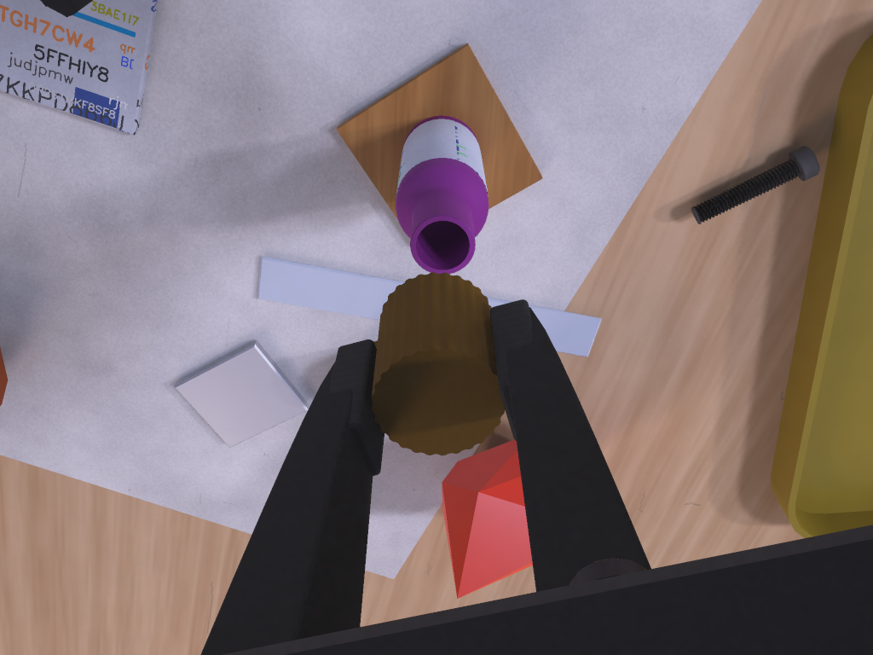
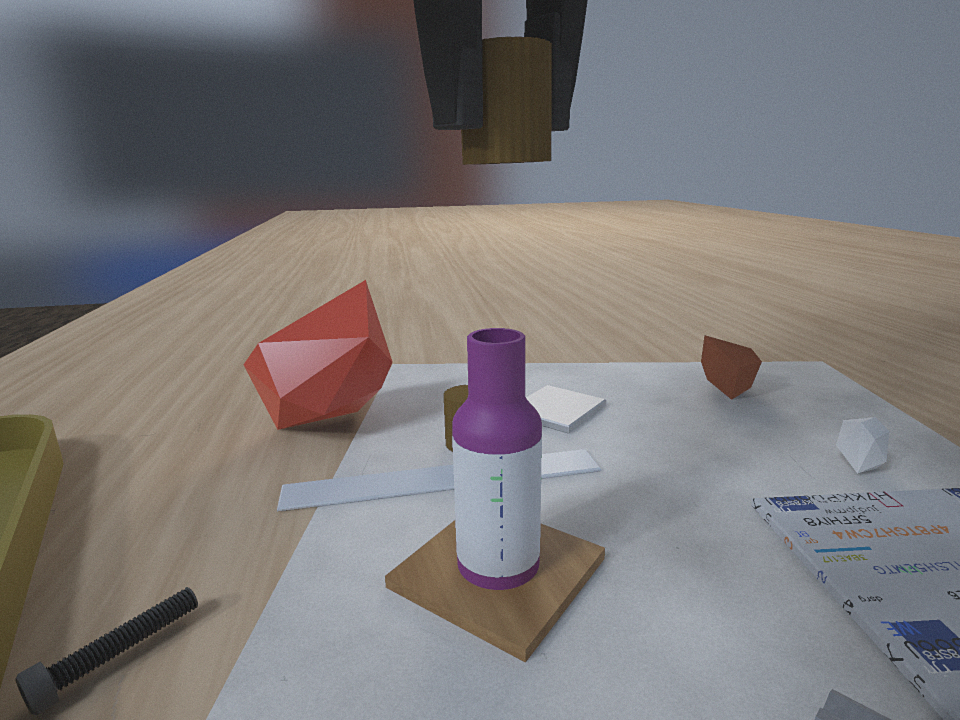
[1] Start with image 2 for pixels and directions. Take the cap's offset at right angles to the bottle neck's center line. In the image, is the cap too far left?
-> No
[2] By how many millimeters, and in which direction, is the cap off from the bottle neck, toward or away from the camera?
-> 2.7 mm toward the camera
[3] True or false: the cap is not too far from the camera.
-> True
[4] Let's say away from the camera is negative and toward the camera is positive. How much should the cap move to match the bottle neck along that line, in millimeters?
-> -2.7 mm
